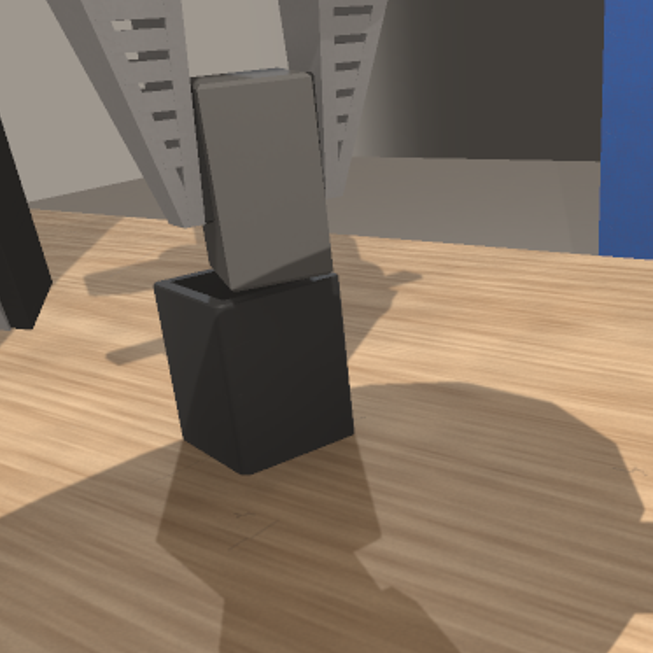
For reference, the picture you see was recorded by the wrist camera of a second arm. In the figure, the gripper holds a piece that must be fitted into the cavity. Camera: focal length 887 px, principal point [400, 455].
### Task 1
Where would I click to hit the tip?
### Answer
[270, 271]
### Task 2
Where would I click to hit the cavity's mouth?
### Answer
[244, 278]
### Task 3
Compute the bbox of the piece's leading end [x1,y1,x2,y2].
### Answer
[214, 253, 329, 291]
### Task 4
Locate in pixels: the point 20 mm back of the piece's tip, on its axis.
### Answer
[255, 170]
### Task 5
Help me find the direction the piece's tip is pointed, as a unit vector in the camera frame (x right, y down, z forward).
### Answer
[0.08, 0.88, 0.47]
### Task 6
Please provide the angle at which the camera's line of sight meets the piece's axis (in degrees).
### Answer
74.6
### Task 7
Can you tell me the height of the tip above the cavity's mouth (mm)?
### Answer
3.4
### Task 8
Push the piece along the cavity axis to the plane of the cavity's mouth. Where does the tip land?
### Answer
[272, 287]
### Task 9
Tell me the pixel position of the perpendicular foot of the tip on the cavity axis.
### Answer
[242, 262]
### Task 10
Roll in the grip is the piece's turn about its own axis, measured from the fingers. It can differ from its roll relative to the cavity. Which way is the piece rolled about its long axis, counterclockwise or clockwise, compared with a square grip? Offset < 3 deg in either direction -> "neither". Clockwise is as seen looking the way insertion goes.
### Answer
clockwise
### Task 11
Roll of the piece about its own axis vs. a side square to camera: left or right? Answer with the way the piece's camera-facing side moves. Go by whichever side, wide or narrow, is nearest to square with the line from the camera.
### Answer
right
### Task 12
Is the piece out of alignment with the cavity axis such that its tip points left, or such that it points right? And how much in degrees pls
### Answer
0.7 deg right
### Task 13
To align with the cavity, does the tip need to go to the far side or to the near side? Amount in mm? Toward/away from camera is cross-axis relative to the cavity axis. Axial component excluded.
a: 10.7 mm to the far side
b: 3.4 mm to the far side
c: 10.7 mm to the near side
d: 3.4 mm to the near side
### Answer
a
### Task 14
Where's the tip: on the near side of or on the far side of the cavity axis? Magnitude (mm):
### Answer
10.7 mm to the near side
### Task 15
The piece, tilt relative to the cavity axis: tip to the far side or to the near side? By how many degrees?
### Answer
2.1 deg to the far side
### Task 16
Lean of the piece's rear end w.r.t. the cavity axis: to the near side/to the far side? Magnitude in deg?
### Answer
2.1 deg to the near side
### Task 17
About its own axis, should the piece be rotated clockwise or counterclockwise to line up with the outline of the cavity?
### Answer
counterclockwise
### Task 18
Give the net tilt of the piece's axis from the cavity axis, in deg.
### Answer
2.2
